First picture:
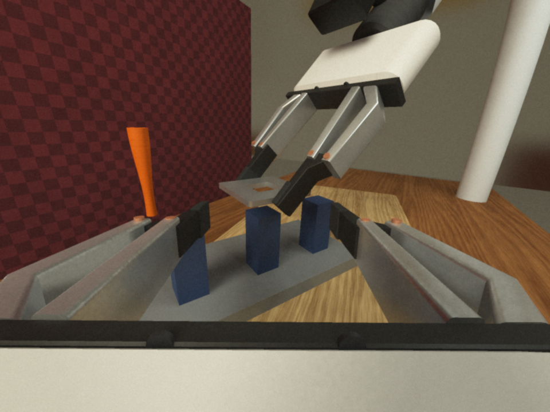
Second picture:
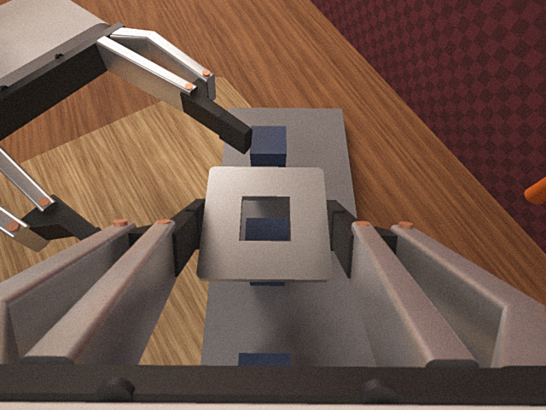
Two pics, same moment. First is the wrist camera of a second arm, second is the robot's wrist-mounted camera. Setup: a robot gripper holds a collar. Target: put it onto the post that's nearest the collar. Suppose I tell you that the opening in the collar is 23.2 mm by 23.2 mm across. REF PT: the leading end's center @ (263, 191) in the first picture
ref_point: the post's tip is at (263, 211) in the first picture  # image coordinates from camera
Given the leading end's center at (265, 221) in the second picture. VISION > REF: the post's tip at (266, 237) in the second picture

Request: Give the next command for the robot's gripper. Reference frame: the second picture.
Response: It's lined up and straight, so guide it straight on.
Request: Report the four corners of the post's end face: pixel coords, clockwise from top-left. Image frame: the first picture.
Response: (245, 209), (267, 205), (281, 213), (258, 218)
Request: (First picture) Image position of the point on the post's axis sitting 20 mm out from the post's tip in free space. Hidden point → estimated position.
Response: (263, 189)
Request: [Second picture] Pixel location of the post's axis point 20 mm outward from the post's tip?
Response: (266, 220)
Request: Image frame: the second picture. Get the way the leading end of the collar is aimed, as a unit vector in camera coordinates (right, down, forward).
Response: [-0.01, 0.49, 0.87]
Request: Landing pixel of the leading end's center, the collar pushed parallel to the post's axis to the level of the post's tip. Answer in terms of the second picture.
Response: (266, 237)
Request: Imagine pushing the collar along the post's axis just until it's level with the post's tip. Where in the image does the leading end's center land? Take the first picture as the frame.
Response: (263, 211)
